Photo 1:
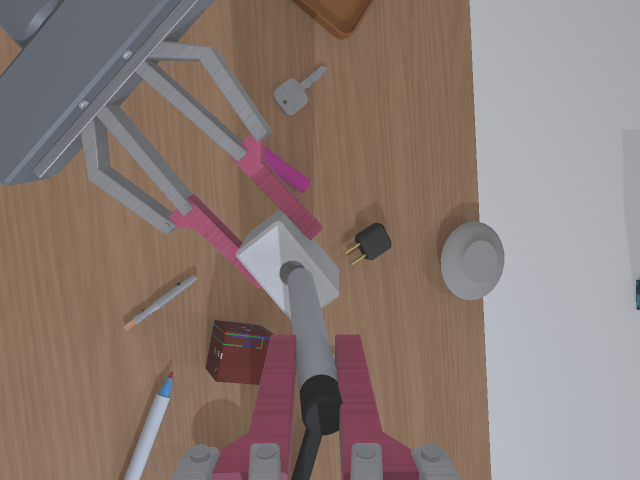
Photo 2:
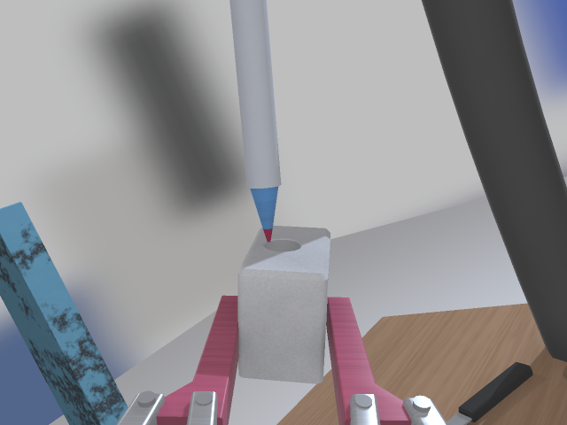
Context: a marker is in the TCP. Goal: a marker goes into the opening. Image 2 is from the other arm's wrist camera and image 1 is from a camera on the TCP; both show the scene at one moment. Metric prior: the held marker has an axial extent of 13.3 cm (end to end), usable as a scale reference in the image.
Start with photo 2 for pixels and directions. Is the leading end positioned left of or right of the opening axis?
left

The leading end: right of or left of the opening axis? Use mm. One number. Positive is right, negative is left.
-5.0

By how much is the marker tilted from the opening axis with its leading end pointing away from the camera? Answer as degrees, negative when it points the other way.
-5

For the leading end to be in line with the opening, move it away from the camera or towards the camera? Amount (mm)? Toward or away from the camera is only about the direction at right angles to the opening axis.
away, 0.7 mm

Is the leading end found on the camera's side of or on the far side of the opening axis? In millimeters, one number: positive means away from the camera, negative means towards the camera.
-0.7

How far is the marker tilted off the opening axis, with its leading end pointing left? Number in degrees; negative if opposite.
-5

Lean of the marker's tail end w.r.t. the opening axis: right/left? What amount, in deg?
left, 5 degrees

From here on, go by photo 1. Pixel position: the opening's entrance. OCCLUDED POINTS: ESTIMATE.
(292, 274)

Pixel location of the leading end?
(298, 267)

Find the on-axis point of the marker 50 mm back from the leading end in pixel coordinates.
(304, 304)

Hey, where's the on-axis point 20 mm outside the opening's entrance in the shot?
(288, 287)

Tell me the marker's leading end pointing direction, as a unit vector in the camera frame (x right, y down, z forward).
[-0.09, -0.26, 0.96]

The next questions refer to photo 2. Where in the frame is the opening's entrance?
(282, 244)

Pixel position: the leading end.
(268, 241)

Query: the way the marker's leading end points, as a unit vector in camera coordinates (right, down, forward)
[0.08, 0.98, 0.20]

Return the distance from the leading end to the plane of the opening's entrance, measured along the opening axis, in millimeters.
1.4 mm

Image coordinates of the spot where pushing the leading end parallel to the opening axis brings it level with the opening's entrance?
(268, 245)

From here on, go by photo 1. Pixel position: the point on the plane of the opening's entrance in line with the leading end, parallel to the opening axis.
(298, 266)
